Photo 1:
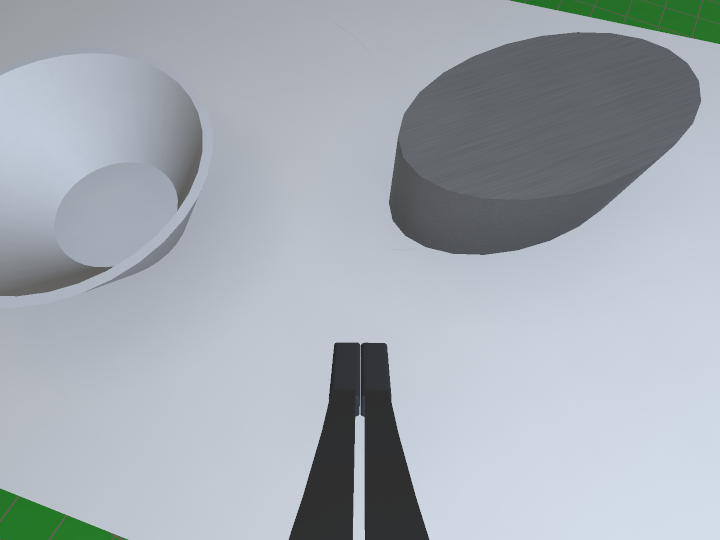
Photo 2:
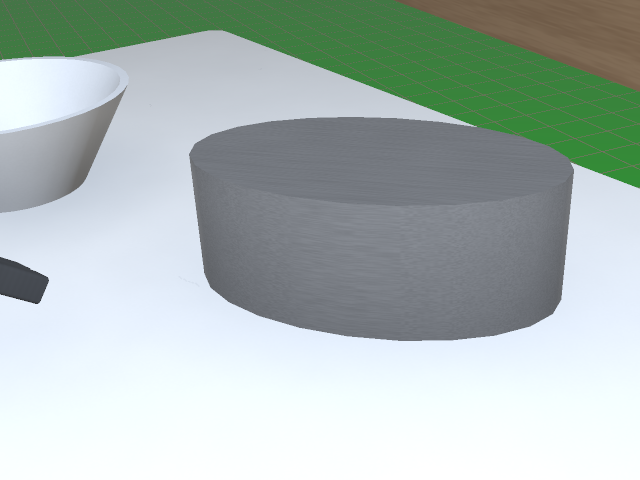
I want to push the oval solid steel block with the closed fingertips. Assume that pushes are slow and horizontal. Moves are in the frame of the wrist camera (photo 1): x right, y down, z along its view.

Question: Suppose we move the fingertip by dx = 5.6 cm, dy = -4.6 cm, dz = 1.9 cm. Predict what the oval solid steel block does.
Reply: It slides along with almost no turn.
